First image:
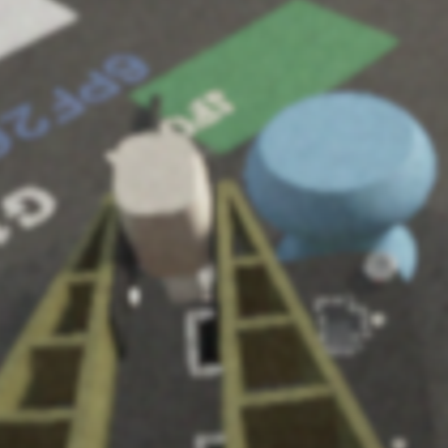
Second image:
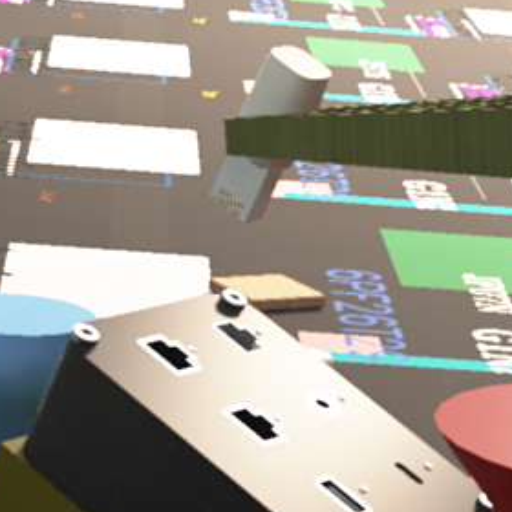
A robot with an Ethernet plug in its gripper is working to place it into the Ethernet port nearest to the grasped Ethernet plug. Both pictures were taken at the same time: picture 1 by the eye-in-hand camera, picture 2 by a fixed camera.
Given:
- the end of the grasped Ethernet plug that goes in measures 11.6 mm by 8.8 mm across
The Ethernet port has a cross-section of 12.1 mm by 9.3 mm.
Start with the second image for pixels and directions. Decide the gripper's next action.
It's lined up and straight, so slide it straight in.
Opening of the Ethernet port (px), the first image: (210, 341)
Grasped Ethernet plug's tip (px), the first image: (187, 270)
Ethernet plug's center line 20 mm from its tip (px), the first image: (173, 226)
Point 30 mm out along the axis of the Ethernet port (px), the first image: (195, 295)
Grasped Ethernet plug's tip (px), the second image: (234, 208)
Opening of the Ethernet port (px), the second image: (169, 355)
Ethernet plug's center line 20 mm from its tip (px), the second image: (267, 135)
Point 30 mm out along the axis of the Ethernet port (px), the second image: (215, 252)
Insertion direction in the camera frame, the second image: [-0.39, 0.78, 0.48]
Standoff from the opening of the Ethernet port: 42.3 mm
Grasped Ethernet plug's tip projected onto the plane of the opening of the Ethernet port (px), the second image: (169, 354)
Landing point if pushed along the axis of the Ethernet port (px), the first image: (211, 340)
